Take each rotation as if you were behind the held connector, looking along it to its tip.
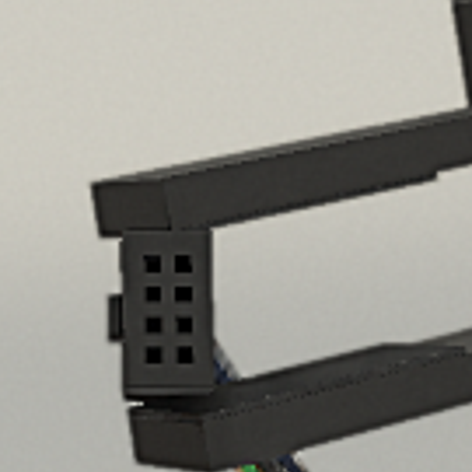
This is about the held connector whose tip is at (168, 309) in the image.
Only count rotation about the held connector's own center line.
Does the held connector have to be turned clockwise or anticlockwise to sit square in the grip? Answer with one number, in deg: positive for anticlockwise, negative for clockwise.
-9

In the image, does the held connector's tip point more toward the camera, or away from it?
toward
